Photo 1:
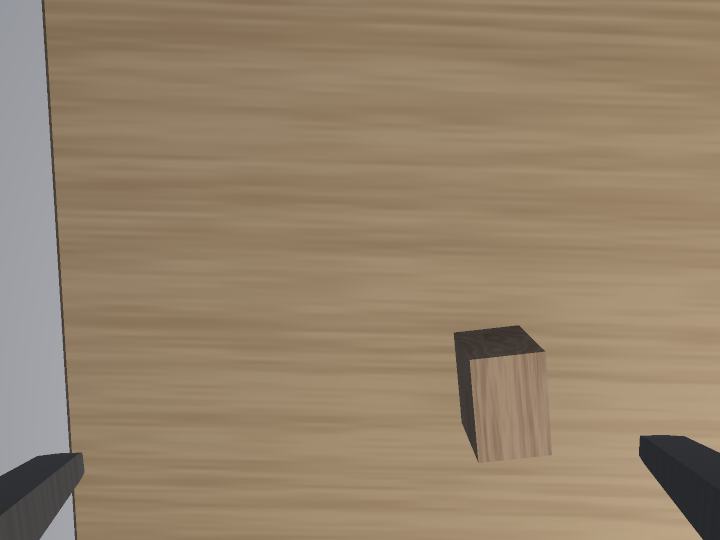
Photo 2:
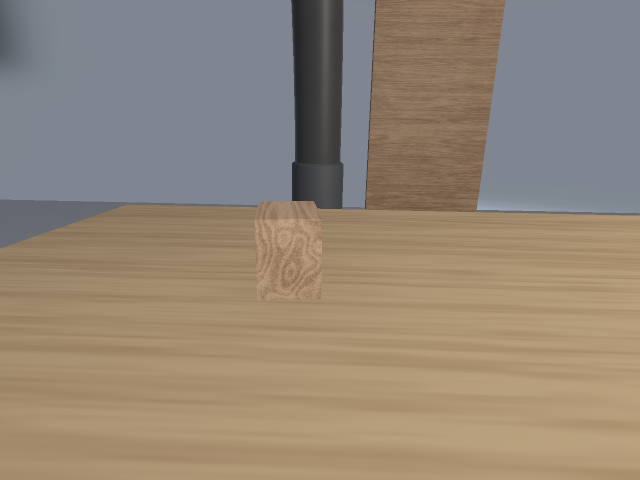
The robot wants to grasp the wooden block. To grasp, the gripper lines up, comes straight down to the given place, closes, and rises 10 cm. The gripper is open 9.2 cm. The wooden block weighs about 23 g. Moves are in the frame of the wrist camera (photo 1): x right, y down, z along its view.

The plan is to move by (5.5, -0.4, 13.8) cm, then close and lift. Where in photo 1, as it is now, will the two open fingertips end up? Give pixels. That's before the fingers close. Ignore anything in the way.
(383, 340) and (616, 333)

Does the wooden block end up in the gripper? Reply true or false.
true

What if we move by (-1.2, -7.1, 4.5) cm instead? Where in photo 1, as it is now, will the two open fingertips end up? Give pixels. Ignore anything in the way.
(118, 104) and (502, 93)

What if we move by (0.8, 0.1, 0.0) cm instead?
(130, 467) and (685, 450)
